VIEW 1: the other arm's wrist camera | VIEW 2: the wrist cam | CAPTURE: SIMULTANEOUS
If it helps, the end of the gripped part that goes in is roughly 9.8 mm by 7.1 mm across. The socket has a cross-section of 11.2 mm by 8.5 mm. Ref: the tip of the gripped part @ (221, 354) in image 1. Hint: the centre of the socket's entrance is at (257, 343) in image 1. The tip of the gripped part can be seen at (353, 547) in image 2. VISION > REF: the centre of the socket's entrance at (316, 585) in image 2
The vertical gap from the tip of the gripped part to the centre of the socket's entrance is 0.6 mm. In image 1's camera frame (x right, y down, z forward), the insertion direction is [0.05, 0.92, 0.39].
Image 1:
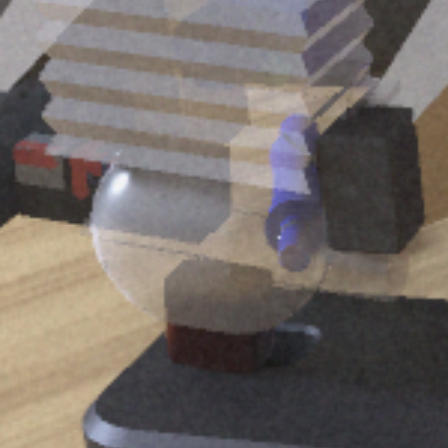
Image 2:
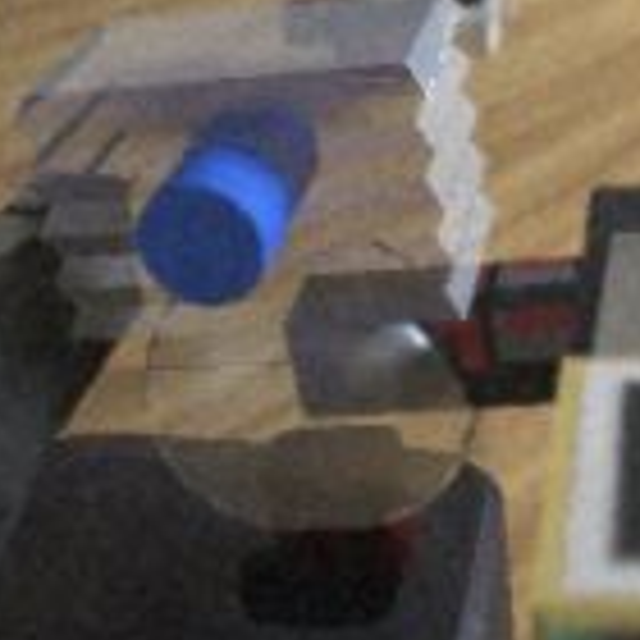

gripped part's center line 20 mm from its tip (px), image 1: (214, 173)
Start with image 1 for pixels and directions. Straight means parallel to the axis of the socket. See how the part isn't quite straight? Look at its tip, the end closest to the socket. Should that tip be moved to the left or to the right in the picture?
Right
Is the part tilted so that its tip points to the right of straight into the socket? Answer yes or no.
no
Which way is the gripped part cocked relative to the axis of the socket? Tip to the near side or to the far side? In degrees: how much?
3° to the far side
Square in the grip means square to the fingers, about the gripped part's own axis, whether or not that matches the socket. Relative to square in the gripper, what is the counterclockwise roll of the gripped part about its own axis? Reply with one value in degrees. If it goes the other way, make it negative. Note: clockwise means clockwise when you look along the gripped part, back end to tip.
0
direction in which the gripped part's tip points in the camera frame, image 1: [-0.05, 0.91, 0.41]
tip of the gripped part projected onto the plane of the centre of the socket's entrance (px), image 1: (222, 359)
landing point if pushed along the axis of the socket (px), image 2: (354, 554)
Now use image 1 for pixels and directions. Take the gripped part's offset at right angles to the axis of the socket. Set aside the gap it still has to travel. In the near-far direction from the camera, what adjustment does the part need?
Move it farther from the camera.
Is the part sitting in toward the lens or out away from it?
in
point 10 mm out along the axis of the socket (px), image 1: (245, 254)
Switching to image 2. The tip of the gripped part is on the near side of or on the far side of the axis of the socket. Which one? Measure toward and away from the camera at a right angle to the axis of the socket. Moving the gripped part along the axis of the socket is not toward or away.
far side
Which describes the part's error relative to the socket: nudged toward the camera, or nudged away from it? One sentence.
It's nudged away from the camera.
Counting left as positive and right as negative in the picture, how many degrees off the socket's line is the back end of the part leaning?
5°
